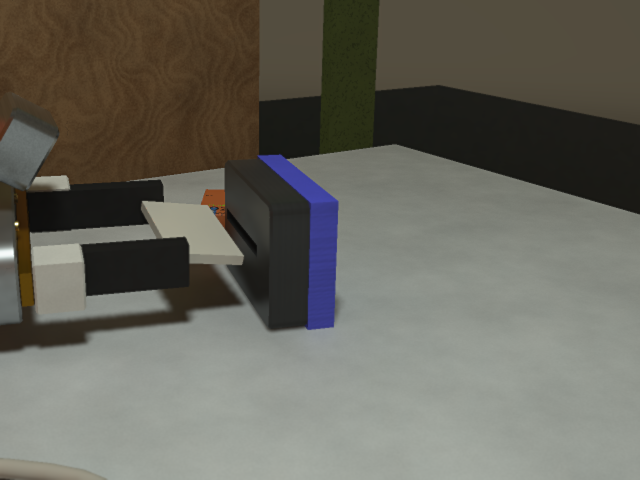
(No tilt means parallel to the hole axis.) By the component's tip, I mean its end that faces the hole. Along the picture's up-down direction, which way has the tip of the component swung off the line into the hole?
Downward

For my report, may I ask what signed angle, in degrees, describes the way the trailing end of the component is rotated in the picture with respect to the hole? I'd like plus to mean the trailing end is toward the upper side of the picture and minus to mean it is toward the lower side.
+7°

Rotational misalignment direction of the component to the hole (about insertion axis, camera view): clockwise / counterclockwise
clockwise

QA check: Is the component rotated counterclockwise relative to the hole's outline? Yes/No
No

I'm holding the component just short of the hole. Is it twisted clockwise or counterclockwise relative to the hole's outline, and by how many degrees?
Clockwise, 7 degrees.

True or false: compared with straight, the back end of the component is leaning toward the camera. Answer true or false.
true

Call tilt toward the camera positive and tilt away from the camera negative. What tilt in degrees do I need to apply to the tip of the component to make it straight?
+8°

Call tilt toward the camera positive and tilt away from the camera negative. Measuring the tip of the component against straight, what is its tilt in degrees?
-8°
